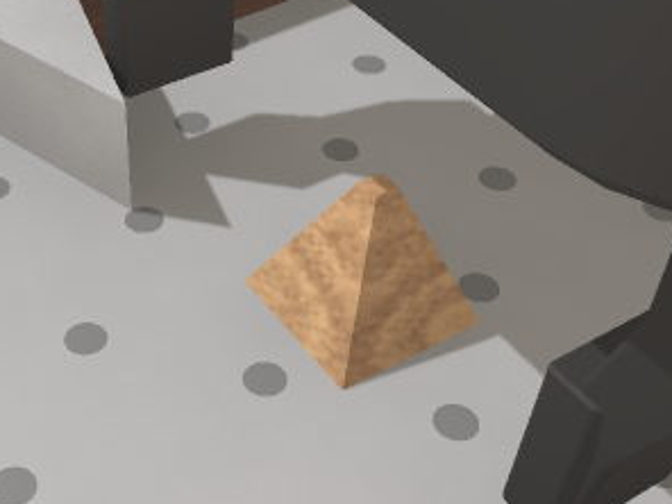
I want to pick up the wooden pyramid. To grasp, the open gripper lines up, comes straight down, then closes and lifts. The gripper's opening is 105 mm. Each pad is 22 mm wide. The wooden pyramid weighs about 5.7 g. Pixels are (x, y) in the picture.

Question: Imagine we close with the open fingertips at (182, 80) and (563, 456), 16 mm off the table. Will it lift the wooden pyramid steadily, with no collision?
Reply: Yes.
